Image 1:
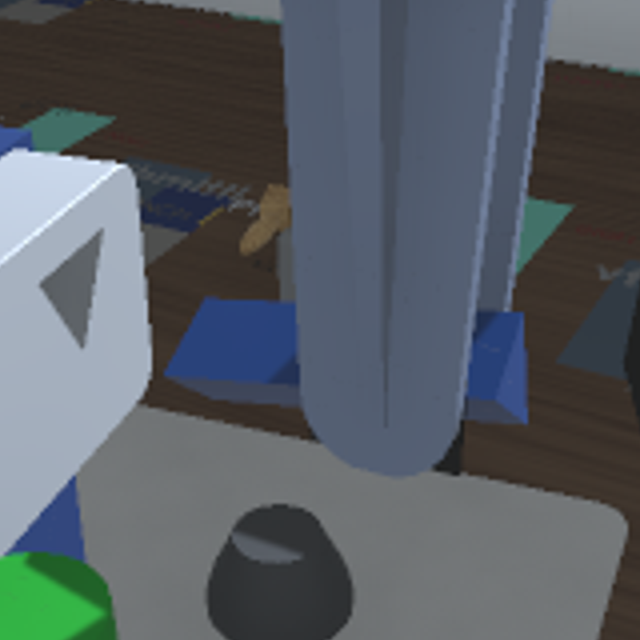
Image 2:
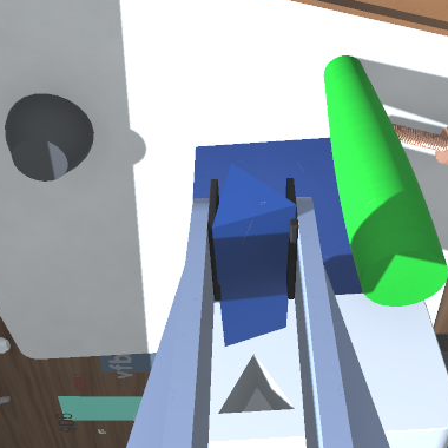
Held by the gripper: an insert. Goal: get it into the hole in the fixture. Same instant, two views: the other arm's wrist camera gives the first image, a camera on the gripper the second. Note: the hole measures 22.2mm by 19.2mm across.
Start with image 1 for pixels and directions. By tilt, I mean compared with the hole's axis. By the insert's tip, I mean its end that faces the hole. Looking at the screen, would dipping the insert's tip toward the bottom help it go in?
No
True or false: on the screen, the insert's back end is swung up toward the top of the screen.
True
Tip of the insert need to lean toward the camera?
Yes
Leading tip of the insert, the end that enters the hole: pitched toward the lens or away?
Away
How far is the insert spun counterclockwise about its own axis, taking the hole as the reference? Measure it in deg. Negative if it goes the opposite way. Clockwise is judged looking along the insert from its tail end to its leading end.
16
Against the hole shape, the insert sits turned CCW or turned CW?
CCW
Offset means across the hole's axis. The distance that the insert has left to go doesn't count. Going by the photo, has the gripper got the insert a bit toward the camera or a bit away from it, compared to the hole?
A bit away from the camera, 5 mm.
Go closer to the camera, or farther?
Closer.
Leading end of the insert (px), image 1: (194, 357)
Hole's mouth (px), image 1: (76, 287)
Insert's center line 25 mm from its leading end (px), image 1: (330, 366)
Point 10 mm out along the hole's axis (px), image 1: (128, 297)
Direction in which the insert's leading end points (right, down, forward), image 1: [-0.90, -0.03, 0.44]
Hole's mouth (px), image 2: (255, 391)
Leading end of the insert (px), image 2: (249, 321)
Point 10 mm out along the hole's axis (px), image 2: (253, 373)
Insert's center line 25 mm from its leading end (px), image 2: (248, 274)
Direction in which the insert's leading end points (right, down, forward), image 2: [0.01, 0.61, 0.79]
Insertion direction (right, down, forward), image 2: [0.06, 0.72, 0.69]
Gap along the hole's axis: 21 mm
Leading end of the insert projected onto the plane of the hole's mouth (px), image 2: (253, 362)
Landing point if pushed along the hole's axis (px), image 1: (82, 336)
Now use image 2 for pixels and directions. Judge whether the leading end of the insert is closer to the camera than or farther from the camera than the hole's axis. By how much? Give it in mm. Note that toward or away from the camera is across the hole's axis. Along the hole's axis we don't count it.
10 mm farther
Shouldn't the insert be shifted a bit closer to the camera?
Yes
